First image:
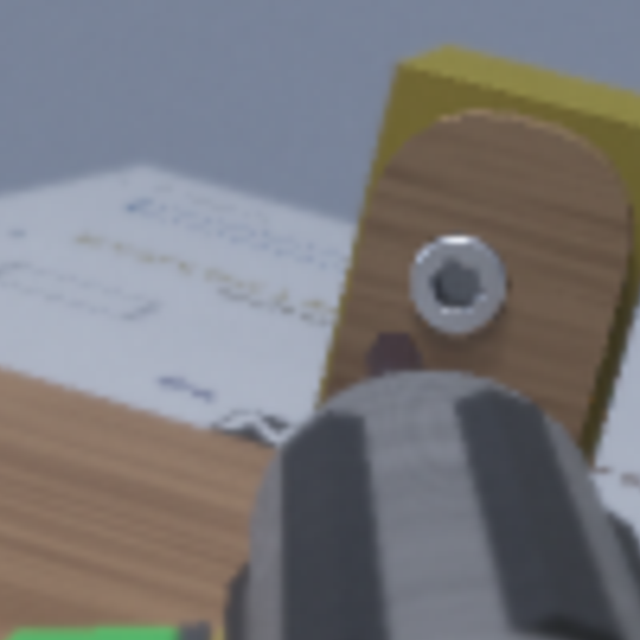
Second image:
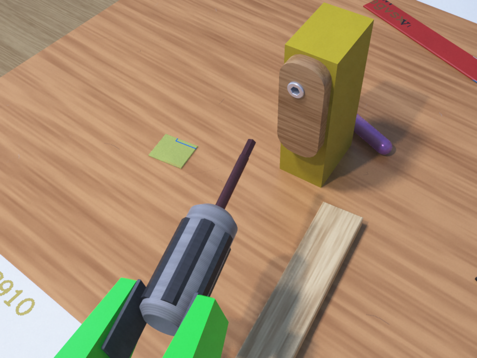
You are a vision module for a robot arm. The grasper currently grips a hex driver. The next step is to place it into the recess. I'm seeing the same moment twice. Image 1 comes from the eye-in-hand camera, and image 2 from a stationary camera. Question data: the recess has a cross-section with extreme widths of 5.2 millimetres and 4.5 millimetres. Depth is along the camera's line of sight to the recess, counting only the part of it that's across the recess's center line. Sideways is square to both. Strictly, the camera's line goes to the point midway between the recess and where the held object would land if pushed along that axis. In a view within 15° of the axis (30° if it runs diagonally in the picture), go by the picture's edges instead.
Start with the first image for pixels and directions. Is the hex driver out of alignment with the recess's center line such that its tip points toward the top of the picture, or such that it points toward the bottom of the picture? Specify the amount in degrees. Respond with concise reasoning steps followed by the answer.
Tip at (393, 355)
50 mm back along its center line: (429, 562)
If it were straight, that would be at (272, 495)
The difference has a component of 65.2 px toward the bottom of the picture
At about 16.15 px/mm, that's 65.2 / 16.15 = 4.0 mm
Its rear end leans asin(4.0 / 50) = 5° that way, so its tip points toward the top of the picture
Answer: 5° up
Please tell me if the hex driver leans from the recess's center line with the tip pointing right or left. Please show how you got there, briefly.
Tip at (393, 355)
50 mm back along its center line: (429, 562)
If it were straight, that would be at (272, 495)
The difference has a component of 155.1 px right
At about 16.38 px/mm, that's 155.1 / 16.38 = 9.5 mm
Its rear end leans asin(9.5 / 50) = 11° that way, so its tip points left
Answer: Left
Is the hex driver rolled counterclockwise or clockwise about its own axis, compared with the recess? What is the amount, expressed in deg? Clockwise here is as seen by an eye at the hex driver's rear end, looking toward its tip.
Can't tell exactly from this view: probably between 13° clockwise and 18° counterclockwise. A closer look or another angle would help.
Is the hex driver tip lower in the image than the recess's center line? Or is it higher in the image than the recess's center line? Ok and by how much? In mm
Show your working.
Tip at (393, 355), recess at (456, 286)
Gap along the axis ≈ 40.4 mm
Pushed straight in, it lands at (455, 284)
Its miss has a component of 2.7 px toward the top of the picture
Scale that way ≈ 10.5 px/mm
Offset = 2.7 / 10.5 = 0.3 mm
Answer: 0.3 mm higher
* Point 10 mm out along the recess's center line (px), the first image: (443, 302)
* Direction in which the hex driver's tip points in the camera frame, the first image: [-0.01, -0.39, 0.92]
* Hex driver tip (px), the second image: (251, 141)
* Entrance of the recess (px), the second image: (295, 91)
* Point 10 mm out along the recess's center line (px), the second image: (284, 102)
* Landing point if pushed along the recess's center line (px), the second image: (294, 90)
